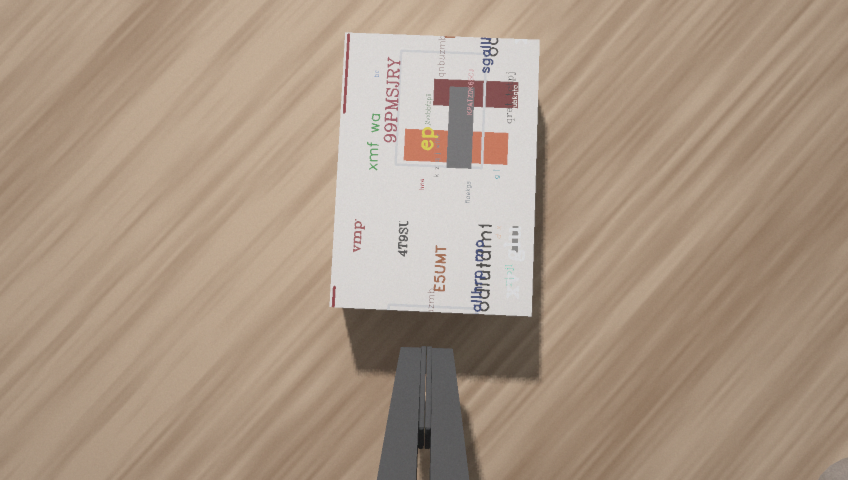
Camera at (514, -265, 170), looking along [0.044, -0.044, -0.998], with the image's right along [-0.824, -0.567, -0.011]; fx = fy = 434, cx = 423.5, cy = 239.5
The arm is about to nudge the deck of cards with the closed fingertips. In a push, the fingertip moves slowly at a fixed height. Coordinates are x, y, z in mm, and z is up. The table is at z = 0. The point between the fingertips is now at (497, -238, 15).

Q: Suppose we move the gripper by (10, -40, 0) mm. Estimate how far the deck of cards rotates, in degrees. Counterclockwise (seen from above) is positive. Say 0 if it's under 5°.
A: 9

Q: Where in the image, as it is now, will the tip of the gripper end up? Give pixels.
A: (465, 246)

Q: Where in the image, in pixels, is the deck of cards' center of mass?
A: (435, 176)

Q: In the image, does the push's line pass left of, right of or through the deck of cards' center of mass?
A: Right of it

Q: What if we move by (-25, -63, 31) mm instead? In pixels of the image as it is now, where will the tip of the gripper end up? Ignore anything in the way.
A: (621, 246)

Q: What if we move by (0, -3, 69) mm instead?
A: (432, 418)
